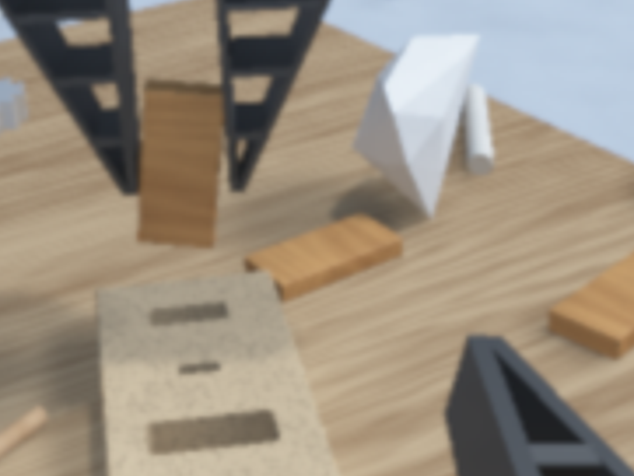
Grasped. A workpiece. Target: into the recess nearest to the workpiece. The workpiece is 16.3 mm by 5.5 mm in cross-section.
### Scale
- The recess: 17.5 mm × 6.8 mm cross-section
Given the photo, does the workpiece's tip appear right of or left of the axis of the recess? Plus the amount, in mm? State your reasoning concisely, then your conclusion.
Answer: Leading end at (175, 239), recess at (187, 313)
Gap along the axis ≈ 18.4 mm
Pushed straight in, it lands at (182, 314)
Its miss has a component of 5.3 px left
Scale that way ≈ 4.6 px/mm
Offset = 5.3 / 4.6 = 1.2 mm
Final answer: 1.2 mm left
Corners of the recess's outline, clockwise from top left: (146, 309), (225, 301), (229, 318), (148, 327)
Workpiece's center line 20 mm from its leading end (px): (180, 157)
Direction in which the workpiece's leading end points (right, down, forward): [-0.03, 0.91, 0.41]
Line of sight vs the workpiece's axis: 56 degrees
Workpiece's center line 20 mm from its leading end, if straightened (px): (168, 154)
